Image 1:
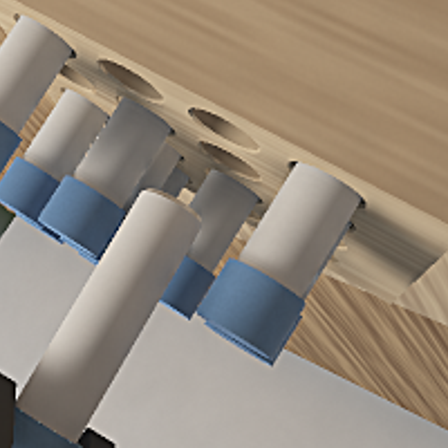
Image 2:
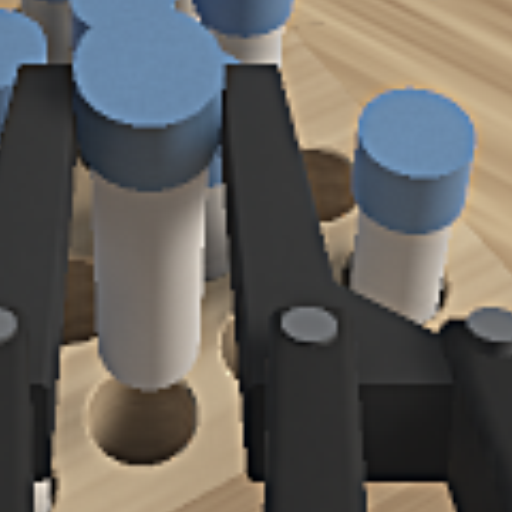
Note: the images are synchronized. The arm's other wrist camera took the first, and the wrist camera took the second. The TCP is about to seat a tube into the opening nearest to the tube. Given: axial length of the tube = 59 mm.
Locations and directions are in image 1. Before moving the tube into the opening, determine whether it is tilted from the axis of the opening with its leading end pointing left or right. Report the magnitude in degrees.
left, 2 degrees
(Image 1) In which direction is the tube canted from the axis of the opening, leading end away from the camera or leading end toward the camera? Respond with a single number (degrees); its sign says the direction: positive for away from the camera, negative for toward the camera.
6
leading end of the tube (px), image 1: (173, 205)
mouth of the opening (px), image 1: (224, 131)
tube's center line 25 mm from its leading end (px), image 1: (107, 317)
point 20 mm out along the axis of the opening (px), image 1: (169, 217)
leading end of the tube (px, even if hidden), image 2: (148, 345)
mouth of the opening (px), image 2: (141, 413)
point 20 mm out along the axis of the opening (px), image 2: (140, 326)
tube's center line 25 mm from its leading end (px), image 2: (148, 240)
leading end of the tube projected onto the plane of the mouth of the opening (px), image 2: (148, 423)
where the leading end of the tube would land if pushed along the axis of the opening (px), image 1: (222, 127)
